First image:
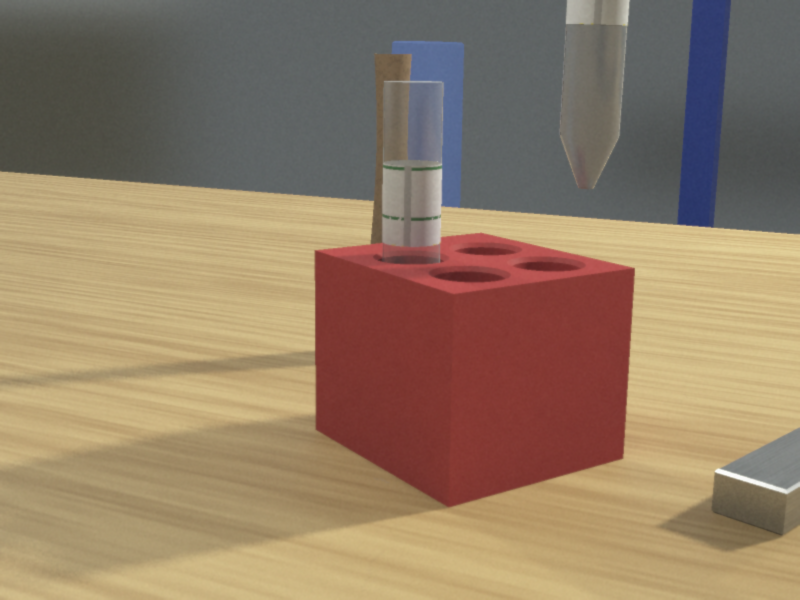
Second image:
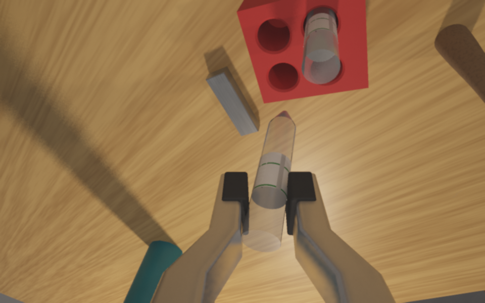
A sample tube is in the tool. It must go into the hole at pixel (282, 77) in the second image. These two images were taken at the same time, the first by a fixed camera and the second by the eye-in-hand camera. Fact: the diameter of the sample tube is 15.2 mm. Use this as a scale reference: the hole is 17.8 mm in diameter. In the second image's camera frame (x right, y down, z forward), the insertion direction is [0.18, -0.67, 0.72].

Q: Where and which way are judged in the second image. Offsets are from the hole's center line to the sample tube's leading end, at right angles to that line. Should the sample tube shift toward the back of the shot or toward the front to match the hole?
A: Toward the front

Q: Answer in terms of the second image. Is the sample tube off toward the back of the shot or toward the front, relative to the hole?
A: Toward the back

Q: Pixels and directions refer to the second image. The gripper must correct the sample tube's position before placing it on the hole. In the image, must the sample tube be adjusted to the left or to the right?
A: To the left

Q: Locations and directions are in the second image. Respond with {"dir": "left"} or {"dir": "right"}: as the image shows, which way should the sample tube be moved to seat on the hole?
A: {"dir": "left"}

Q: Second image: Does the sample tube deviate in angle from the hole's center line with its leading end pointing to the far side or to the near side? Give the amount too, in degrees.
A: 0 degrees

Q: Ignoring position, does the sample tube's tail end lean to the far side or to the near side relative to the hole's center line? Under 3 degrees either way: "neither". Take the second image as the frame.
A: neither
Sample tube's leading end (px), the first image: [585, 188]
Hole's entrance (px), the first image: [546, 263]
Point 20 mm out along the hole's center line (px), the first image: [549, 186]
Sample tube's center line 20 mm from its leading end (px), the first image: [590, 110]
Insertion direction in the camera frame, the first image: [-0.01, 0.98, 0.22]
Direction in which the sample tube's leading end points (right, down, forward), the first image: [-0.02, 0.97, 0.24]
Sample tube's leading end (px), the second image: [284, 113]
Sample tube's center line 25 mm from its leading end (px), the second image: [279, 141]
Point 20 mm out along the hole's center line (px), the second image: [279, 95]
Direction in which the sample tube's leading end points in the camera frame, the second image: [0.20, -0.67, 0.71]
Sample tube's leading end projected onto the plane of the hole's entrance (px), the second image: [287, 95]
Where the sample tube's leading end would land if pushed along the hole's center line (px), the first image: [582, 258]

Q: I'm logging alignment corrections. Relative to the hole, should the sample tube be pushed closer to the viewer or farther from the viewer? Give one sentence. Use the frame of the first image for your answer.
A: It should be pushed closer to the viewer.

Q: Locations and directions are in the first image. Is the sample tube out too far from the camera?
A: Yes
